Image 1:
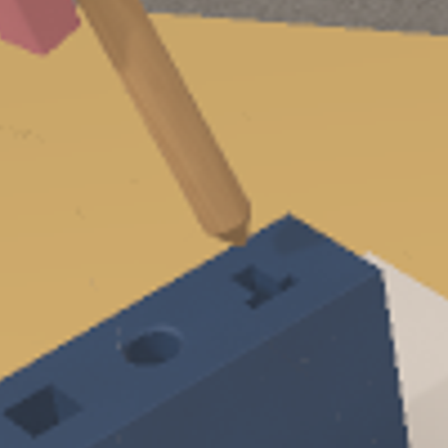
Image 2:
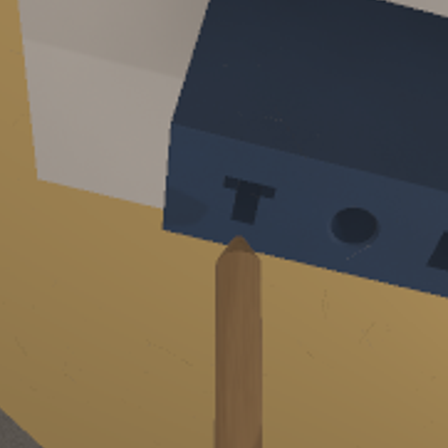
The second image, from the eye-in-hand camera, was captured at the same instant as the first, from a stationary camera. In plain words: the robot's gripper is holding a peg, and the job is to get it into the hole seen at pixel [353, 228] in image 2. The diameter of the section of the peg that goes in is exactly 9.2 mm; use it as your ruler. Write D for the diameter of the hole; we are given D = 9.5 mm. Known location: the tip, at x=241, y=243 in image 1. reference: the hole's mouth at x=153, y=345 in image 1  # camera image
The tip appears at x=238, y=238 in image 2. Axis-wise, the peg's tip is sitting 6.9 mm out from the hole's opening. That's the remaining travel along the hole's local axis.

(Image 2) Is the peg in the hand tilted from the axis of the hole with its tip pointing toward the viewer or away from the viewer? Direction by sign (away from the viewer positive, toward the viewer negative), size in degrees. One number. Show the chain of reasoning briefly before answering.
Tip at x=238, y=238
30 mm back along its center line: x=238, y=377
If it were straight, that would be at x=212, y=354
The difference has a component of 24.5 px away from the viewer
At about 3.2 px/mm, that's 24.5 / 3.2 = 7.7 mm
Its rear end leans asin(7.7 / 30) = 15° that way, so its tip points toward the viewer
Answer: -15

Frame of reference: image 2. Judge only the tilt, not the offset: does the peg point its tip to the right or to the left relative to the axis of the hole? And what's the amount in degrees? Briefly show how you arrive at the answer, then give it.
Tip at x=238, y=238
30 mm back along its center line: x=238, y=377
If it were straight, that would be at x=212, y=354
The difference has a component of 26.6 px to the right
At about 5.25 px/mm, that's 26.6 / 5.25 = 5.1 mm
Its rear end leans asin(5.1 / 30) = 10° that way, so its tip points to the left
Answer: 10° left

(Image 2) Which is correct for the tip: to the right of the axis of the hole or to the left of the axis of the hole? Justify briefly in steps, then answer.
Tip at x=238, y=238, hole at x=353, y=228
Gap along the axis ≈ 6.9 mm
Pushed straight in, it lands at x=243, y=215
Its miss has a component of 109.9 px to the left
Scale that way ≈ 4.82 px/mm
Offset = 109.9 / 4.82 = 22.8 mm
Answer: Left
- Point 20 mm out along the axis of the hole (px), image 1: x=134, y=248
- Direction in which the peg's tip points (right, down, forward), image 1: [0.40, 0.85, 0.34]
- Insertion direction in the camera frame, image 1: [0.11, 0.90, 0.42]
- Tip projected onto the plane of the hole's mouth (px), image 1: x=247, y=276

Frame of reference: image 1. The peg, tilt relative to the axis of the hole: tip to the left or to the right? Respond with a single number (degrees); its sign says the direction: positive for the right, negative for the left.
17
